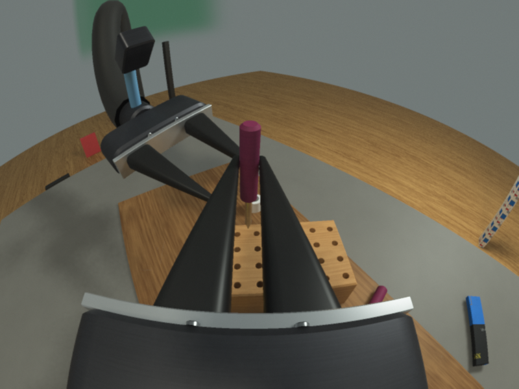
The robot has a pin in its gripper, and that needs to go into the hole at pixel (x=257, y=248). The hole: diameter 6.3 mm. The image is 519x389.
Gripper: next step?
Tilt the pin's top 3 degrees left and 4 degrees away from the camera, pivoting on its tip. Shift the pin 7.8 mm right and 3.0 mm away from the camera. Then guide it straight in.
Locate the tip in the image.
(248, 228)
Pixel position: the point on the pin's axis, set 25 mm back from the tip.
(248, 208)
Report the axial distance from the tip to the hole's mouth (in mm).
32.6 mm
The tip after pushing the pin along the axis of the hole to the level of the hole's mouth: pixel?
(249, 251)
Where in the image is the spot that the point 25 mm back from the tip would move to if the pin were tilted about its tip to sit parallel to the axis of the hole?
(246, 206)
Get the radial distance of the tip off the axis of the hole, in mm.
8.3 mm
